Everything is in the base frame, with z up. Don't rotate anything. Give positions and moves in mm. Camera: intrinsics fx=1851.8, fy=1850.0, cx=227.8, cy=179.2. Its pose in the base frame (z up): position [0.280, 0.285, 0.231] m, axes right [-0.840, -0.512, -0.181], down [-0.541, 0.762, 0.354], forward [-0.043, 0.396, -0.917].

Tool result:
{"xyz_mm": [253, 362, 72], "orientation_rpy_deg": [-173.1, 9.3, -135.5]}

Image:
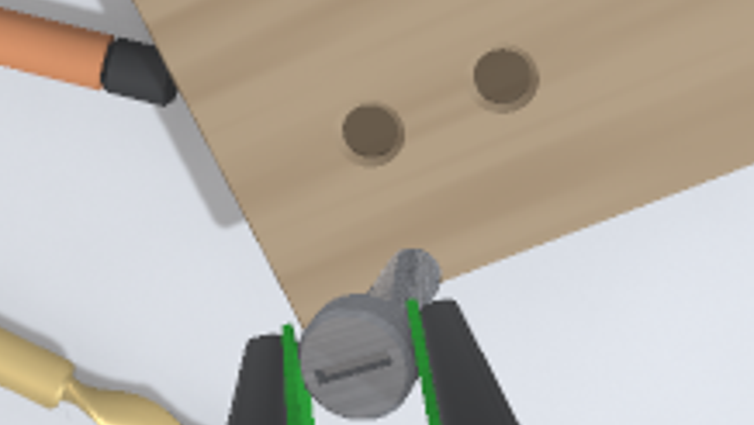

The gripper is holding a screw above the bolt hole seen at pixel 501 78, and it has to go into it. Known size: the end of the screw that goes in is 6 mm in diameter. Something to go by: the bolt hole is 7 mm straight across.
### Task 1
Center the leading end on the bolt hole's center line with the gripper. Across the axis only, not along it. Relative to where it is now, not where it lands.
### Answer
[-1, -12, 0]

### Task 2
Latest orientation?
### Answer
[-173.1, 9.3, -135.5]
